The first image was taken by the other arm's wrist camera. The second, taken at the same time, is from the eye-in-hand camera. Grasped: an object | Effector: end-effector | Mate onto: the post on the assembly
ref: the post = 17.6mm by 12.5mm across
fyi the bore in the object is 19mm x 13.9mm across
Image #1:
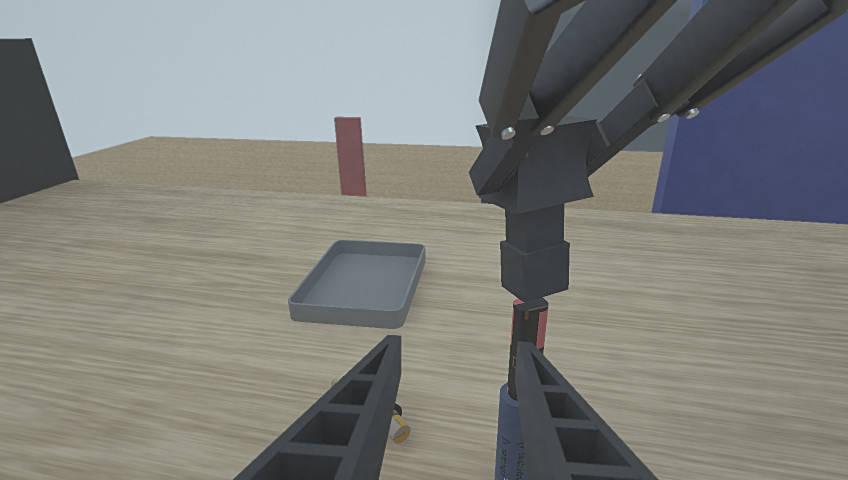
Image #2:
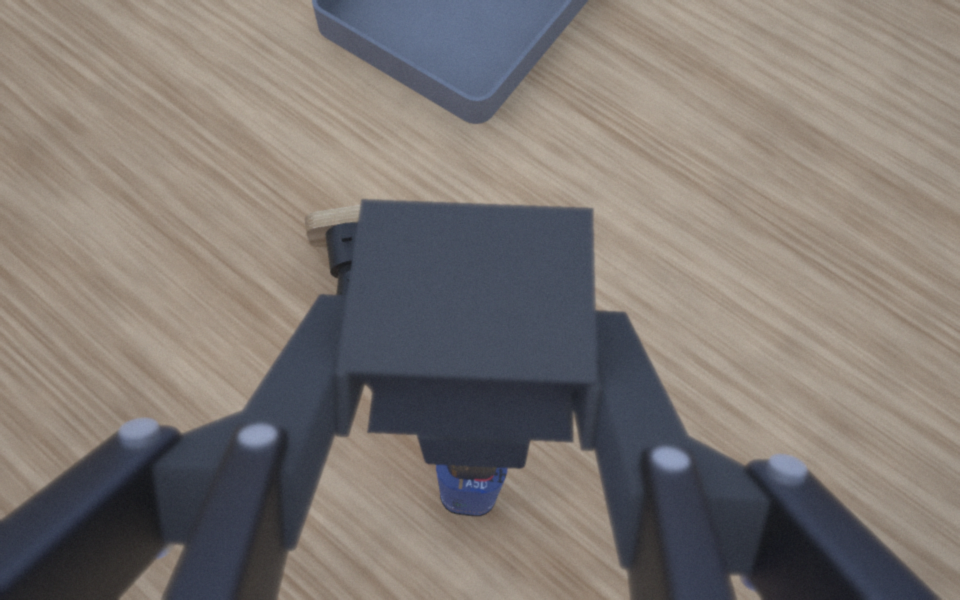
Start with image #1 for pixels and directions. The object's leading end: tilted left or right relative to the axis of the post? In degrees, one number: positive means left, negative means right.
-5
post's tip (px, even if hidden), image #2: x=476, y=427
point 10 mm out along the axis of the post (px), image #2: x=477, y=420
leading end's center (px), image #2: x=476, y=426
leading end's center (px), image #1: x=534, y=287
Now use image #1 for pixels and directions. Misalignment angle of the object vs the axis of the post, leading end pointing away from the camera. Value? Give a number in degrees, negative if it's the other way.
-2
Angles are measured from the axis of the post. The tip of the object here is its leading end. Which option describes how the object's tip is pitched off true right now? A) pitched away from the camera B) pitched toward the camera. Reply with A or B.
B
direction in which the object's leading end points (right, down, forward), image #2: [0.01, 0.45, 0.90]
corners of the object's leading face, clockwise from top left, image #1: x=500, y=285, x=543, y=273, x=570, y=289, x=523, y=303
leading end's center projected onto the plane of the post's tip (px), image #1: x=532, y=304
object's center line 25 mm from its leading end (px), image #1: x=534, y=241
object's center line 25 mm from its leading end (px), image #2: x=475, y=396
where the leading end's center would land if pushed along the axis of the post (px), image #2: x=475, y=434
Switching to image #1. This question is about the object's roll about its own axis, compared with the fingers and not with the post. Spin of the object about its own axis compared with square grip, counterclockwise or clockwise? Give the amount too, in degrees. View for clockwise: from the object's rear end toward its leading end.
0°
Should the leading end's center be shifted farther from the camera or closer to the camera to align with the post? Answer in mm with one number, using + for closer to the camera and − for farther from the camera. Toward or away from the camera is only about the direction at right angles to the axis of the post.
-2
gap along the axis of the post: 10 mm
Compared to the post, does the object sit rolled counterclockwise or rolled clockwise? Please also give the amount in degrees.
3° counterclockwise
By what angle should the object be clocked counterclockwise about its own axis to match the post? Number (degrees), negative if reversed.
-3
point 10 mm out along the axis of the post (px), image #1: x=532, y=286
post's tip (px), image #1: x=530, y=303
